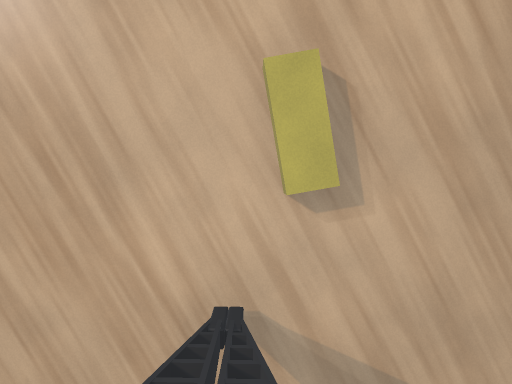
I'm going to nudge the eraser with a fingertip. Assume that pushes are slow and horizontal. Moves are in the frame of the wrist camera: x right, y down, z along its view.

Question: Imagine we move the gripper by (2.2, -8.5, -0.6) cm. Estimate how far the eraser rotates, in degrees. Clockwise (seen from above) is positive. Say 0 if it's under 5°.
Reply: 0

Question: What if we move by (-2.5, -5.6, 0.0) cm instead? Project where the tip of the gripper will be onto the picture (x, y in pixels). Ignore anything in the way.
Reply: (174, 191)
